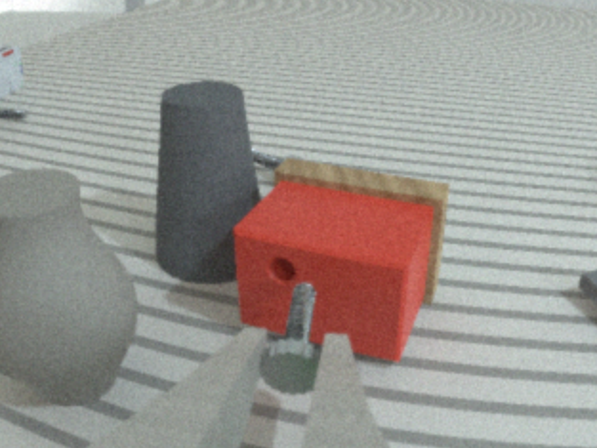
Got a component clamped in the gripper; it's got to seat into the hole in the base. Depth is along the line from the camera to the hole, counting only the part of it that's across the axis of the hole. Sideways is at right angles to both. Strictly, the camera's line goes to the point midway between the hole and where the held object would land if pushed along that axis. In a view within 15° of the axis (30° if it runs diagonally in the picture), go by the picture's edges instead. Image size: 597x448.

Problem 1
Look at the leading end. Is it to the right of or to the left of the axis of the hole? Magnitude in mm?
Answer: Right, 8 mm

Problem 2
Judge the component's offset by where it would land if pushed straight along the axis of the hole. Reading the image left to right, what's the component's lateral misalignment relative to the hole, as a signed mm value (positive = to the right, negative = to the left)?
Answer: +8 mm

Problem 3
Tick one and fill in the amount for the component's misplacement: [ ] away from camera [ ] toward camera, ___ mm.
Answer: Toward camera, 5 mm

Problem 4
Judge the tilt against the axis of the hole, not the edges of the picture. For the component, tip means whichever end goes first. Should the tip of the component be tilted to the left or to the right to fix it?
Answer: The tip should be tilted to the right.

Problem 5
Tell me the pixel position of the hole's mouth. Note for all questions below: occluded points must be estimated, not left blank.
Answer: (281, 271)

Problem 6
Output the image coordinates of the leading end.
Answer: (304, 291)

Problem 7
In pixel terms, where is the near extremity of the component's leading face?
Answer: (309, 283)

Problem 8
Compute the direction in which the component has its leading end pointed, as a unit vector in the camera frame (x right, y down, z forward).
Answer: [0.05, -0.35, 0.94]

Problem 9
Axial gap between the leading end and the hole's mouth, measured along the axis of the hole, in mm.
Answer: 7 mm

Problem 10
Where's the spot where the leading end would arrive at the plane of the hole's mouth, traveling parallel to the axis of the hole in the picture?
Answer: (313, 277)

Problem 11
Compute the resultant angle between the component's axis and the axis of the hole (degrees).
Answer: 16 degrees
